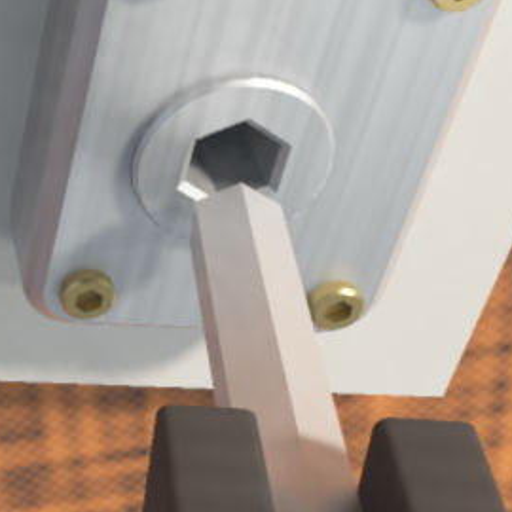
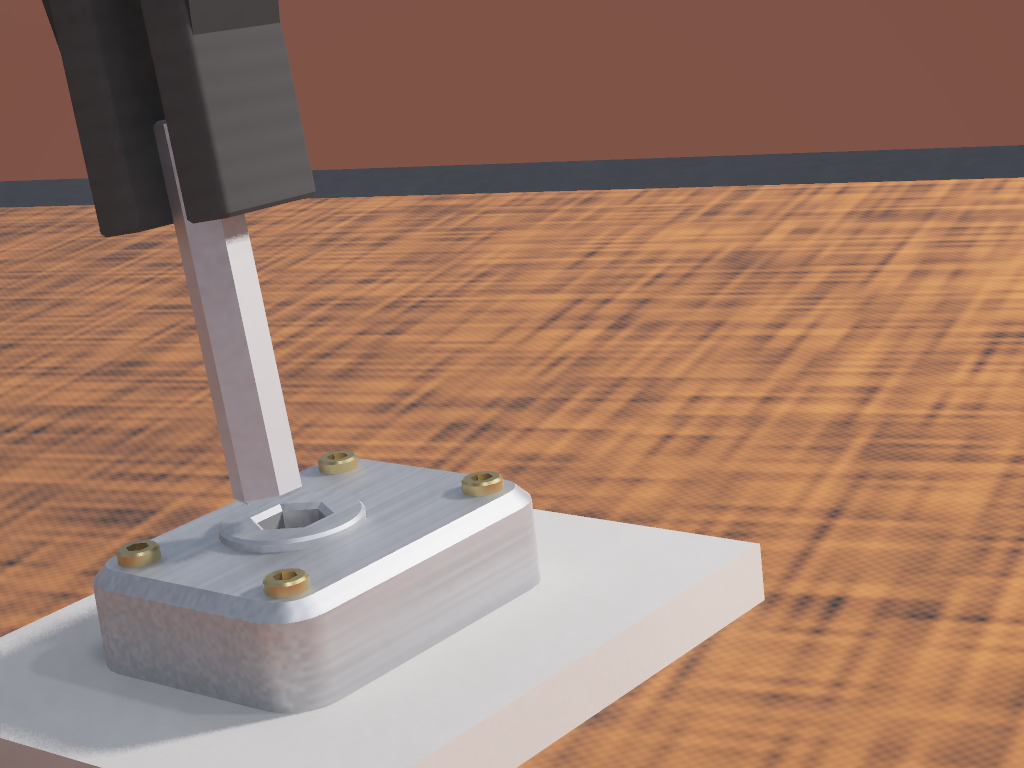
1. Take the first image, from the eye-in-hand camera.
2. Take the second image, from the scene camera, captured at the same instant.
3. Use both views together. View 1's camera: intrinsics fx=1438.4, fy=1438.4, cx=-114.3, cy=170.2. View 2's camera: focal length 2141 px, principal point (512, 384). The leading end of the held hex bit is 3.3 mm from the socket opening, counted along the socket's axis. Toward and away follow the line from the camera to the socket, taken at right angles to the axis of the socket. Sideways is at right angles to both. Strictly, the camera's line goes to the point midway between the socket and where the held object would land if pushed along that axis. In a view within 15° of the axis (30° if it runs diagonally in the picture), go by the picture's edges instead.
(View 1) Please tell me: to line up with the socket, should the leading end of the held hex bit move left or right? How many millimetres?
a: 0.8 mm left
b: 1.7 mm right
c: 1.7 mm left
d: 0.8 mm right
b
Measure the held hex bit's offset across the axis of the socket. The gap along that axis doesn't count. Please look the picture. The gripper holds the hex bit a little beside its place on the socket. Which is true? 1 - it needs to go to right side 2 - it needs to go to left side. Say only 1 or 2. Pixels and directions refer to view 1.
1
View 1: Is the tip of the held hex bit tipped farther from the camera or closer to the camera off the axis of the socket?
Farther
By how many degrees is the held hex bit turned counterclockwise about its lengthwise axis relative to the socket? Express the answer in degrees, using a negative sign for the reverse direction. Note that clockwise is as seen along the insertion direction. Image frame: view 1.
6
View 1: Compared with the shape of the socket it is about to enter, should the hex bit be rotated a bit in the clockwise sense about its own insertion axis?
Yes
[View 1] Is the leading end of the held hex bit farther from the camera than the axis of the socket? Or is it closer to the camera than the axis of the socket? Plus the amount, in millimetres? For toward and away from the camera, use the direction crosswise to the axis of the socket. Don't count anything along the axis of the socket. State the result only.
Farther, 2.5 mm
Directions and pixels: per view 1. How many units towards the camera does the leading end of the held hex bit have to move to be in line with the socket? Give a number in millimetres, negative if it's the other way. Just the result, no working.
2.5
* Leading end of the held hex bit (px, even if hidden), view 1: (233, 220)
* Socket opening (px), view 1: (234, 167)
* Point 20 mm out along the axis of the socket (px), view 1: (303, 329)
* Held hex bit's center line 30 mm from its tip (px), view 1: (288, 477)
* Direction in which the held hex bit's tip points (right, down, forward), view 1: [0.08, -0.53, 0.84]
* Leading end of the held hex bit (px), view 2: (268, 496)
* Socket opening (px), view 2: (291, 515)
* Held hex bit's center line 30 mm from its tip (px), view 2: (213, 237)
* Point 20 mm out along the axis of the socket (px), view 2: (267, 348)
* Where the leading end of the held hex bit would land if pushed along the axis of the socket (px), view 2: (272, 523)
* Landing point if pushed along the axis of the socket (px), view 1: (223, 196)
